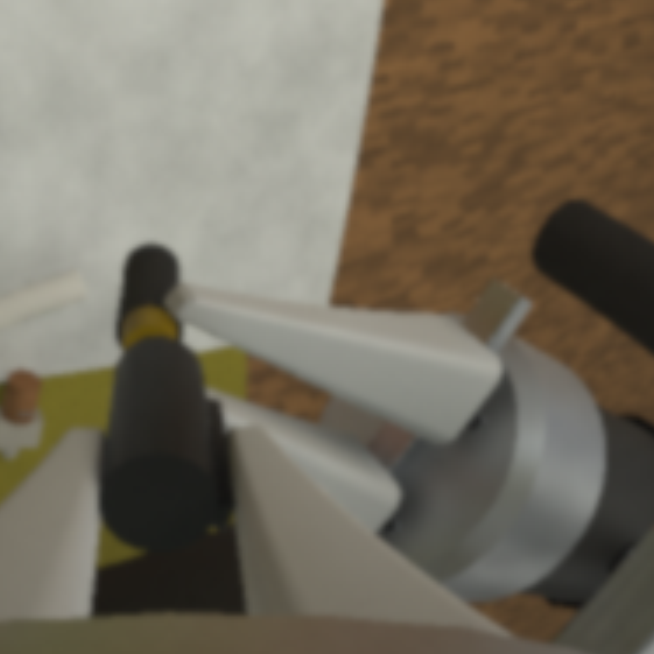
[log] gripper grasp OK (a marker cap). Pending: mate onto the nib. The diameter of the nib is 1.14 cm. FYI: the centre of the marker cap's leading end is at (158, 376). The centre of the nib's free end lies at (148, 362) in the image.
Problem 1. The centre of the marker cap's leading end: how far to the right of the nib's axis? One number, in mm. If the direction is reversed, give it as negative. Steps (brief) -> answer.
Leading end at (158, 376), nib at (148, 362)
Gap along the axis ≈ 7.4 mm
Pushed straight on, it lands at (159, 361)
Its miss has a component of 10.7 px to the right
Scale that way ≈ 5.36 px/mm
Offset = 10.7 / 5.36 = 2.0 mm
Final answer: 2.0
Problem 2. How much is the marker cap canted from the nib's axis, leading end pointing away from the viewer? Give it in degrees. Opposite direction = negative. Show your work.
If it were straight, the marker cap would be seen about 23° from end-on
It's seen about 23° from end-on
Its rear end leans 23 - 23 = 0°
Final answer: 0
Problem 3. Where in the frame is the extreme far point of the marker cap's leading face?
(158, 415)
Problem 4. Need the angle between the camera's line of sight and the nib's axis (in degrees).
22
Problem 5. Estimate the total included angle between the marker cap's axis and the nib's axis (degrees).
0
